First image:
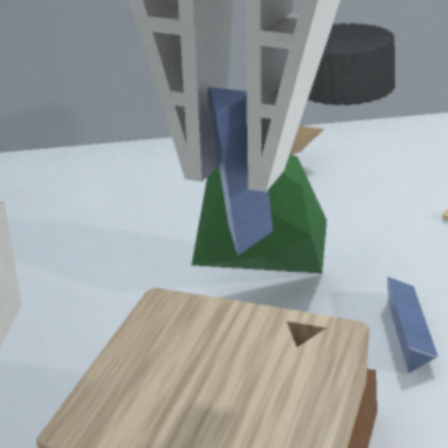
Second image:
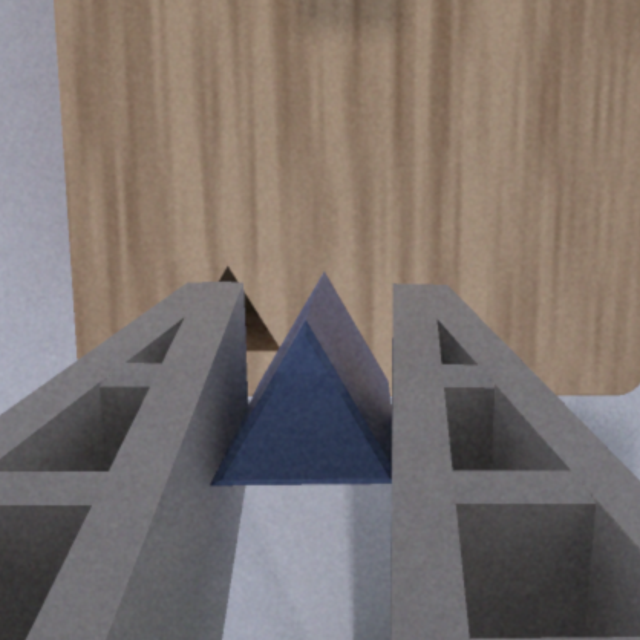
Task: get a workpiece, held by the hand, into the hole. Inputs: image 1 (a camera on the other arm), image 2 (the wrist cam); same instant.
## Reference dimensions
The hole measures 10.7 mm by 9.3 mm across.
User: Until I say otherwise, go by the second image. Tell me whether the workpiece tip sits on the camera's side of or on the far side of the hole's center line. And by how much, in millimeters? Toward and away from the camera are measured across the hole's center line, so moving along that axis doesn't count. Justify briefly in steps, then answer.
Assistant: The second image: tip at (324, 343), hole at (229, 322)
The first image: tip at (246, 238), hole at (303, 331)
Let g be the gap along the axis, d the offset away from the second image's camera, and s the offset to the right in the second image
s ≈ 8.7 mm
In the second image it looks -0.9 mm out along the axis: 0.32 g + 0.94 d - 0.09 s = -0.9
In the first image it looks 20.4 mm out along the axis: 0.77 g + 0.56 d + 0.31 s = 20.4
Solving: g = 30.7 mm, d = -10.6 mm
=> camera's side, 10.6 mm
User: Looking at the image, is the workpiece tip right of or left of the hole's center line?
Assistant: right
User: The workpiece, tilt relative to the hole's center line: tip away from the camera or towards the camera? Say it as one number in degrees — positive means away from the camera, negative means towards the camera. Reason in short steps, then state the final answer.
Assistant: If it were straight, the workpiece would be seen about 19° from end-on
It's seen about 7° from end-on
Its tail end leans 19 - 7 = 12° towards the camera, so its tip points away from the camera
=> 12
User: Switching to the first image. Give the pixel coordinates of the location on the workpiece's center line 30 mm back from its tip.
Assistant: (230, 126)
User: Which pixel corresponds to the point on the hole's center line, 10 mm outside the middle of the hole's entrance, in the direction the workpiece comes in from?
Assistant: (303, 299)
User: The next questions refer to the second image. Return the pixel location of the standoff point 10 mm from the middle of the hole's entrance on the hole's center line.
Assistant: (218, 354)
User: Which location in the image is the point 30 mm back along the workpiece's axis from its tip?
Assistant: (310, 408)
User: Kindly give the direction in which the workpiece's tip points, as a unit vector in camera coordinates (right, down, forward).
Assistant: [-0.10, -0.10, 0.99]
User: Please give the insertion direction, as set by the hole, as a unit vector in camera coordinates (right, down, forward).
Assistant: [-0.08, -0.29, 0.95]
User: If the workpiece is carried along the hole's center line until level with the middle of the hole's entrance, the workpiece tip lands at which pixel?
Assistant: (336, 248)
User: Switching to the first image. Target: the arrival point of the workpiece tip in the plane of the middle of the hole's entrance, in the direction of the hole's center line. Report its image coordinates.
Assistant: (250, 345)
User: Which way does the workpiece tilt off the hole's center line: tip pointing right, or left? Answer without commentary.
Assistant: right
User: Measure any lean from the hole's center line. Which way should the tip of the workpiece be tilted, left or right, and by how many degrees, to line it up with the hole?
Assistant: Left, 4 degrees
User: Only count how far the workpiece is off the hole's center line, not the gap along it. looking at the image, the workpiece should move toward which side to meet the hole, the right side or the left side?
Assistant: the right side
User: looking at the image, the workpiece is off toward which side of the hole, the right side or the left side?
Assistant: the left side
